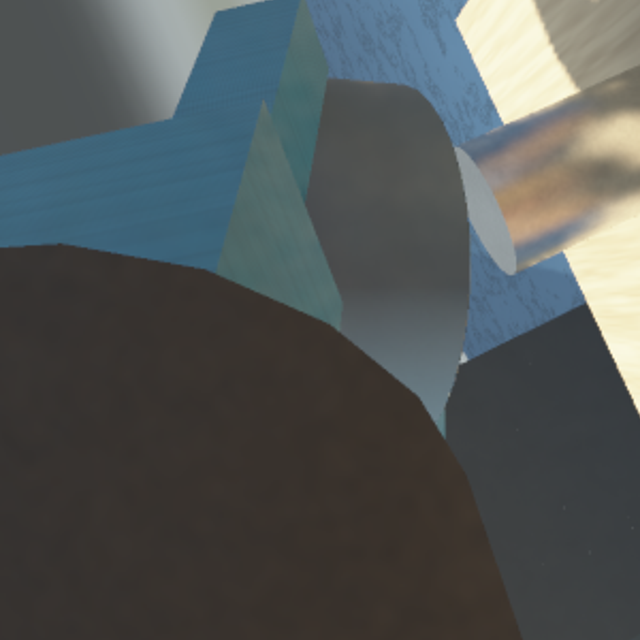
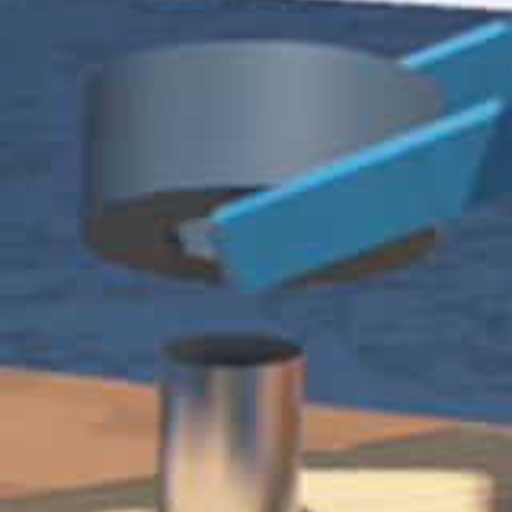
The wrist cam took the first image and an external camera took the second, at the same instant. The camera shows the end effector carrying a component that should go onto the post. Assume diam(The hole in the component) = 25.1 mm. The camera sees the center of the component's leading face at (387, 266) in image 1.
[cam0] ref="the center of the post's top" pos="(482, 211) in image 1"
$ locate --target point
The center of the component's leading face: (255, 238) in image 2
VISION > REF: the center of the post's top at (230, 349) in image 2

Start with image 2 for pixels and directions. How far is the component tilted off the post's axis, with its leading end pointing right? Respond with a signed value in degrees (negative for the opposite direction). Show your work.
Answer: Leading end at (255, 238)
20 mm back along its center line: (259, 106)
If it were straight, that would be at (257, 102)
The difference has a component of 2.3 px right
At about 7.12 px/mm, that's 2.3 / 7.12 = 0.3 mm
Its rear end leans asin(0.3 / 20) = 1° that way, so its leading end points left
So: -1
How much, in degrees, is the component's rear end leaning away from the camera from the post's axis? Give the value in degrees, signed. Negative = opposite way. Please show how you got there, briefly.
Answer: If it were straight, the component would be seen about 77° from end-on
It's seen about 106° from end-on
Its rear end leans 106 - 77 = 29° farther from the camera, so its leading end points closer to the camera
So: 29
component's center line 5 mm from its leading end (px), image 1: (353, 266)
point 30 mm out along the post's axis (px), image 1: (292, 298)
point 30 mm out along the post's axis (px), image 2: (233, 146)
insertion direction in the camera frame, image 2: [0.04, 0.97, 0.24]
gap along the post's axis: 16.4 mm
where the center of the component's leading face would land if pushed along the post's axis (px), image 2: (254, 349)
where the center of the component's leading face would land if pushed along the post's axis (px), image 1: (491, 218)
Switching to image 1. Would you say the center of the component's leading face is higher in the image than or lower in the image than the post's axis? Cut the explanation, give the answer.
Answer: lower
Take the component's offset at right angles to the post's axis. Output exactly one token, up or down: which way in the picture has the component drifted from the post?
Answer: down
